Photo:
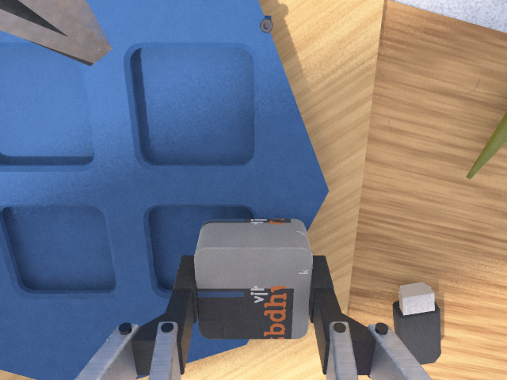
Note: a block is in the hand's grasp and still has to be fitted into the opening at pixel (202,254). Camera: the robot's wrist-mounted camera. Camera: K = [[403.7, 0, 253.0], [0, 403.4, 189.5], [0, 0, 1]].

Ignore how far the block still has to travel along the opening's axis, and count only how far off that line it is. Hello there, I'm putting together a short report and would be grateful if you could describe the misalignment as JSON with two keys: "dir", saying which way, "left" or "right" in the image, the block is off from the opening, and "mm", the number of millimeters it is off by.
{"dir": "right", "mm": 25.0}
